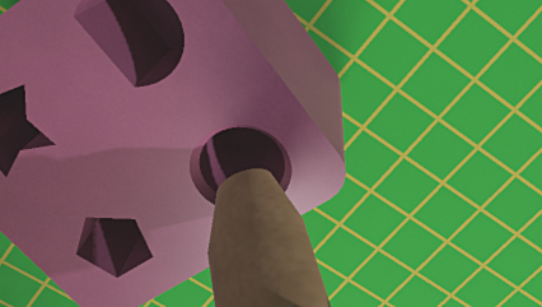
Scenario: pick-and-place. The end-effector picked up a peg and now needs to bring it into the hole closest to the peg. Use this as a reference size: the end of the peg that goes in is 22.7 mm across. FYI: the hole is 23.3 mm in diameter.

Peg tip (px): x=245, y=185
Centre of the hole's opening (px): x=240, y=169
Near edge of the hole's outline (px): x=251, y=132
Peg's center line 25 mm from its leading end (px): x=269, y=291
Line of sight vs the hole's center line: 38°
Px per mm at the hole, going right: 3.8
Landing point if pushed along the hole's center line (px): x=248, y=173
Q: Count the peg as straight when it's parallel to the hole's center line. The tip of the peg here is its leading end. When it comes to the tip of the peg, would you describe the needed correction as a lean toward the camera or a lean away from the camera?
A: Away
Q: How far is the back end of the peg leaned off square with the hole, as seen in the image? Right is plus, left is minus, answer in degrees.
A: 26°
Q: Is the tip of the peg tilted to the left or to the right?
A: The tip is tilted to the left.
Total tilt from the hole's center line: 31°
